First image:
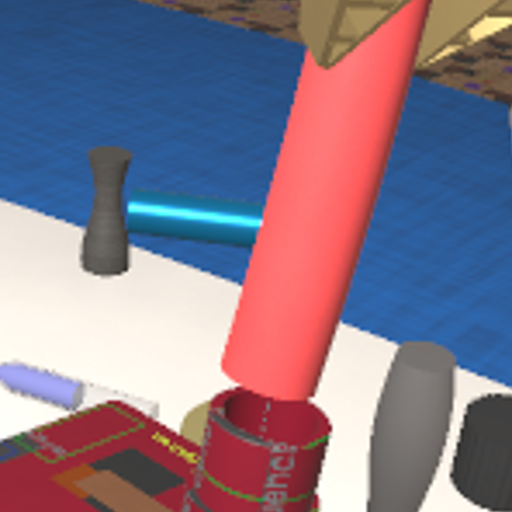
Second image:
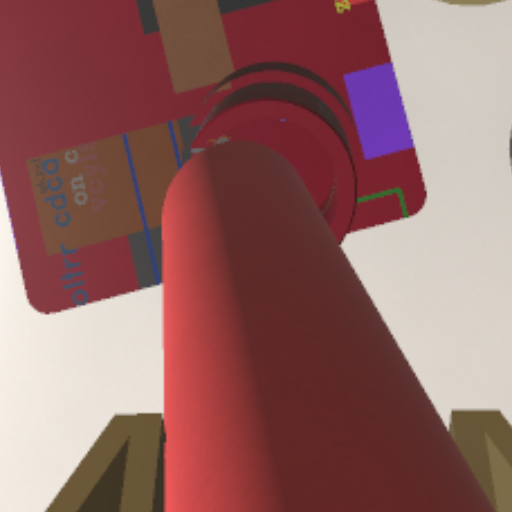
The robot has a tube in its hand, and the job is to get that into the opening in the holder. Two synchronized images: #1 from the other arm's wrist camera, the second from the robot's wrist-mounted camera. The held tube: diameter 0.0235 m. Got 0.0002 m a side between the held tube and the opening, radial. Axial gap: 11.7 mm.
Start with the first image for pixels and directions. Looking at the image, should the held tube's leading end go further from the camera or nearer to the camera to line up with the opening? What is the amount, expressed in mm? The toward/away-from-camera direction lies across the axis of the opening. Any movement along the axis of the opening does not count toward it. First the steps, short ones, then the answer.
The first image: tip at x=268, y=377, opening at x=270, y=415
The second image: tip at x=236, y=216, opening at x=268, y=190
Let g be the gap along the axis, d the offset away from the first image's camera, and s the offset to the right in the first image
s ≈ -2.5 mm
In the first image it looks 8.4 mm out along the axis: 0.89 g + 0.46 d = 8.4
In the second image it looks 4.6 mm out along the axis: 0.22 g - 0.79 d + 0.58 s = 4.6
Solving: g = 11.7 mm, d = -4.4 mm
Answer: further, 4.4 mm
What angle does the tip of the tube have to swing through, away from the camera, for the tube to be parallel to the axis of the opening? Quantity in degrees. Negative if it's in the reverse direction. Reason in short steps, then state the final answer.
If it were straight, the tube would be seen about 64° from end-on
It's seen about 69° from end-on
Its back end leans 69 - 64 = 5° further from the camera, so its tip points nearer to the camera
Answer: 5
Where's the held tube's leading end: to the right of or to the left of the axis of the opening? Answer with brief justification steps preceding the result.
Tip at x=268, y=377, opening at x=270, y=415
Gap along the axis ≈ 11.7 mm
Pushed straight in, it lands at x=259, y=421
Its miss has a component of 10.2 px to the left
Scale that way ≈ 4.16 px/mm
Offset = 10.2 / 4.16 = 2.5 mm
Answer: left
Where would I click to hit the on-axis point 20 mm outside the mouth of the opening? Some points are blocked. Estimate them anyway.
x=286, y=339
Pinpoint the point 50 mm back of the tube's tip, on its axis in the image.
x=329, y=171
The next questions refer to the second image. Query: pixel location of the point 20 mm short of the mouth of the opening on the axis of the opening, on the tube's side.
x=264, y=220
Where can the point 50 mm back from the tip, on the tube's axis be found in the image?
x=268, y=333
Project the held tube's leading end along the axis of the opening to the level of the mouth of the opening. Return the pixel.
x=240, y=199
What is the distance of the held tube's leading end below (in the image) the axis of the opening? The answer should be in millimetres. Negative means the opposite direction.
1.5
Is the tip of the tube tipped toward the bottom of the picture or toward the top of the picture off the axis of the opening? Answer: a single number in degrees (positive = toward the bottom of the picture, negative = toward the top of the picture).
0
